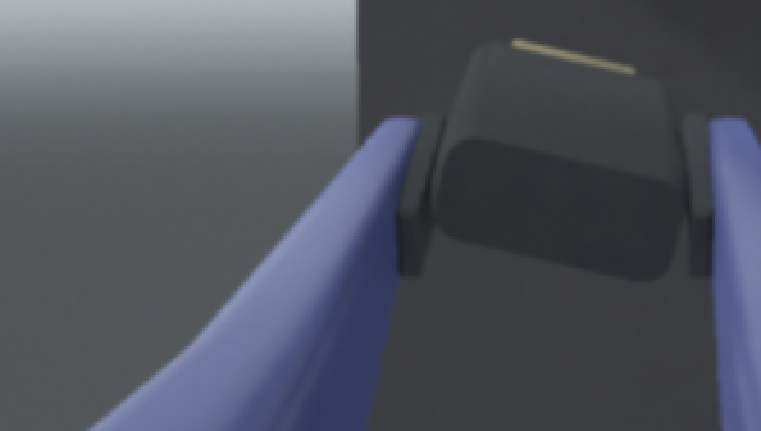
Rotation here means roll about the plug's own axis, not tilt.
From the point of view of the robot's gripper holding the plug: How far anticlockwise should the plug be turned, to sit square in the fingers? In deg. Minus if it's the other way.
14
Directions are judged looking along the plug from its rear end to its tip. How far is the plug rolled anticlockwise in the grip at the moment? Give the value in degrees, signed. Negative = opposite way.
-14
